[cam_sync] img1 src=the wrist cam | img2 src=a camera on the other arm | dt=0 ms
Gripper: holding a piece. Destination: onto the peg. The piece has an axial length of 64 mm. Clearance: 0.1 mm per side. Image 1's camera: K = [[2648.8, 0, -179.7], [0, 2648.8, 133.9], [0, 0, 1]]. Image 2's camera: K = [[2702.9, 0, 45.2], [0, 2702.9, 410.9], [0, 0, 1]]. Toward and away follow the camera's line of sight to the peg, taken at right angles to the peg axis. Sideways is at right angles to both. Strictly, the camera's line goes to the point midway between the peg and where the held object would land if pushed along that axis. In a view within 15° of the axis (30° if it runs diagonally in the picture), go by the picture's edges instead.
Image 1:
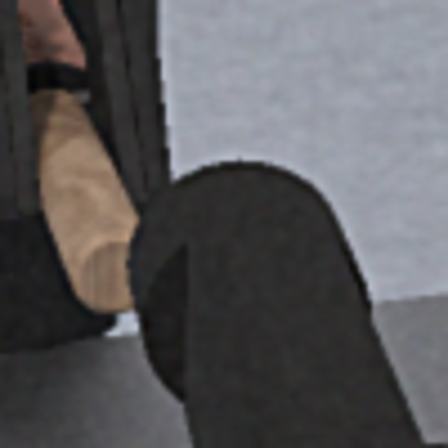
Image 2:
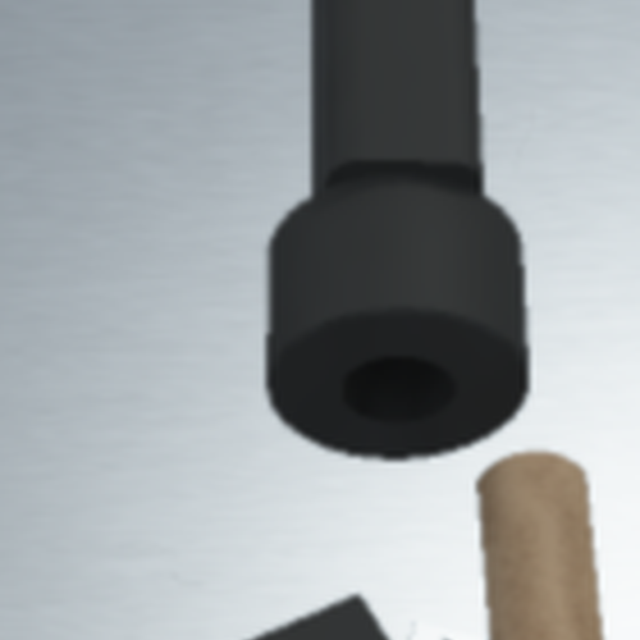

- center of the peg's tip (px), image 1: [117, 275]
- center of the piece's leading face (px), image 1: [235, 259]
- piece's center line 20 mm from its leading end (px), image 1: [272, 368]
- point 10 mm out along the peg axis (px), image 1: [135, 315]
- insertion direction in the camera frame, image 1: [-0.04, -0.28, 0.96]
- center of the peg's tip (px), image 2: [530, 471]
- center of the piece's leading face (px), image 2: [397, 390]
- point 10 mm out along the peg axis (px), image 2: [519, 348]
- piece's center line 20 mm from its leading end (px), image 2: [392, 169]
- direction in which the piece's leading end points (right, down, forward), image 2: [-0.06, 0.82, -0.57]
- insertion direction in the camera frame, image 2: [-0.01, 0.87, -0.49]
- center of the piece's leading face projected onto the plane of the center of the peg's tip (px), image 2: [401, 453]
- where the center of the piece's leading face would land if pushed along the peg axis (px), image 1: [224, 240]
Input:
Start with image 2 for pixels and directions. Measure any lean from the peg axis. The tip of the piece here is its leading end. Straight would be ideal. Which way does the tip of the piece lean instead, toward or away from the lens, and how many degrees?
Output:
Toward the lens, 6°
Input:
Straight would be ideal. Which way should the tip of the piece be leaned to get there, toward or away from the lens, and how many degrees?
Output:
Away from the lens, 6°
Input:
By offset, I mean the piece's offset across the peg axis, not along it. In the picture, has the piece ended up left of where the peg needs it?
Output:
Yes
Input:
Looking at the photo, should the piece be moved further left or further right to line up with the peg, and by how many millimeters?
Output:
Further right, 9 mm
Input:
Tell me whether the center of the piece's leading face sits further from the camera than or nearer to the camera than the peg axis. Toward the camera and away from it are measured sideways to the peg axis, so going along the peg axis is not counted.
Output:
nearer
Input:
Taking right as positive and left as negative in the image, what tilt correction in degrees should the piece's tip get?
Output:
2°
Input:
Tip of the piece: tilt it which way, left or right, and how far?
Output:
2° to the right
